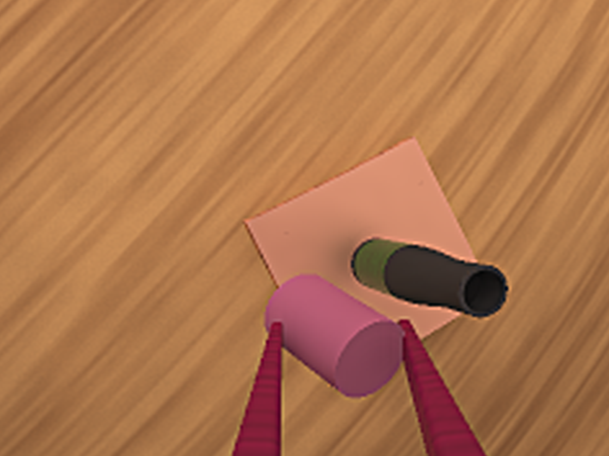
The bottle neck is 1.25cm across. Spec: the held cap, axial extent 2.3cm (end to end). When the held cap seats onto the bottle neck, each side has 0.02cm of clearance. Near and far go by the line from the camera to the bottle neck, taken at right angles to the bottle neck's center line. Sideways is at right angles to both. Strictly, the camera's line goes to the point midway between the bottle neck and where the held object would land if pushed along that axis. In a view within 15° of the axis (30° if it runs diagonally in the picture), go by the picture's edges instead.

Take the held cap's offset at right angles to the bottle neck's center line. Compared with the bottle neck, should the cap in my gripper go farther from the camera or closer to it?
It should go farther from the camera.

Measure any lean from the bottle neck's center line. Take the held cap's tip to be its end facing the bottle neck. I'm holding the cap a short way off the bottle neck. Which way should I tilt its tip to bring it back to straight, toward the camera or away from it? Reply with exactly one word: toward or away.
away

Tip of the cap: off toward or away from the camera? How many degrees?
Toward, 28°

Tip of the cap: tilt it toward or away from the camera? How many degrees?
Away, 28°

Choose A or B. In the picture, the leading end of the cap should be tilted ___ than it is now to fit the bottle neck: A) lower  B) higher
A

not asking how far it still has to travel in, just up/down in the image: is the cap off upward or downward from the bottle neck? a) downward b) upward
a

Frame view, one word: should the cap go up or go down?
up

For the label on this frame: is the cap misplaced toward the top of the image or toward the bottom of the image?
Bottom
